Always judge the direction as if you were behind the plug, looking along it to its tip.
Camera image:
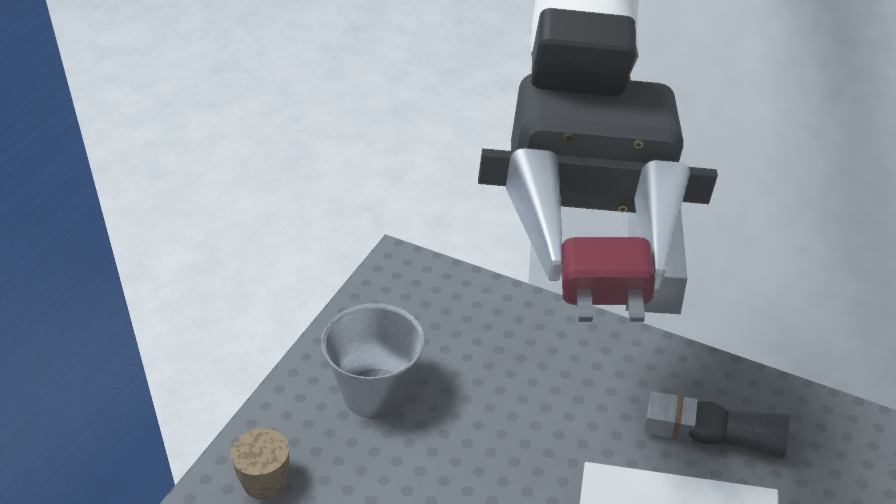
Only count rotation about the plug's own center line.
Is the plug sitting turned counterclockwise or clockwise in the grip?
Clockwise
